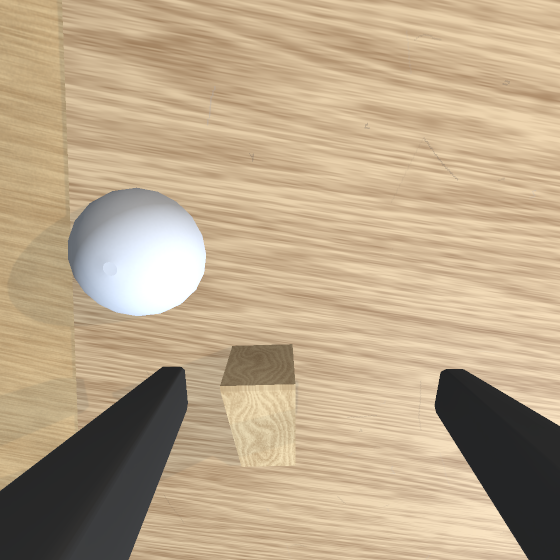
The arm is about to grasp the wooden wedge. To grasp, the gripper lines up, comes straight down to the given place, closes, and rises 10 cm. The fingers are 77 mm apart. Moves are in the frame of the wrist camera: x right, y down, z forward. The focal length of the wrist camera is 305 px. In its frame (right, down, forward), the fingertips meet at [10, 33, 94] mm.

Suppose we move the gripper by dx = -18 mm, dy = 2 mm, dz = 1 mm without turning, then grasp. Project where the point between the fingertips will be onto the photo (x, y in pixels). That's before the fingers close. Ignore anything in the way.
[252, 392]

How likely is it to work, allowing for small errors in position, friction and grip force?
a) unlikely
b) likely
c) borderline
c
